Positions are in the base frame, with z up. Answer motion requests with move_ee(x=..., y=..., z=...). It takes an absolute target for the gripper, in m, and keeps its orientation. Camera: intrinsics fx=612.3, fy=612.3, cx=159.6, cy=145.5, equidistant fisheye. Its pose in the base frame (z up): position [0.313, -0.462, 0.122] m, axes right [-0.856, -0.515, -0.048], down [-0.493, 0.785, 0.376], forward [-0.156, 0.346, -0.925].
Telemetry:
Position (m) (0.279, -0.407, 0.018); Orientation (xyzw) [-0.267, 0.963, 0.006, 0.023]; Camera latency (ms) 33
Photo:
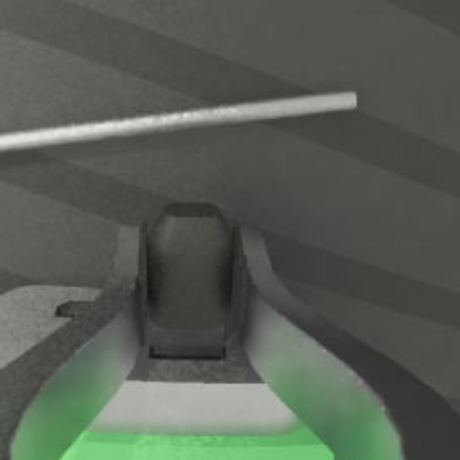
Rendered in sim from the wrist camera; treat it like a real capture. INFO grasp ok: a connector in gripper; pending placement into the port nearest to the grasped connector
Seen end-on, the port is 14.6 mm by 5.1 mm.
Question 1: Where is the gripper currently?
(0.279, -0.407, 0.018)
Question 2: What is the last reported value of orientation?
[-0.267, 0.963, 0.006, 0.023]
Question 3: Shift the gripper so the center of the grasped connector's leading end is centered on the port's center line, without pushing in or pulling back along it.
move_ee(x=0.279, y=-0.407, z=0.018)
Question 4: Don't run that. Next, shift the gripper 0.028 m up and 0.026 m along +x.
move_ee(x=0.305, y=-0.407, z=0.046)
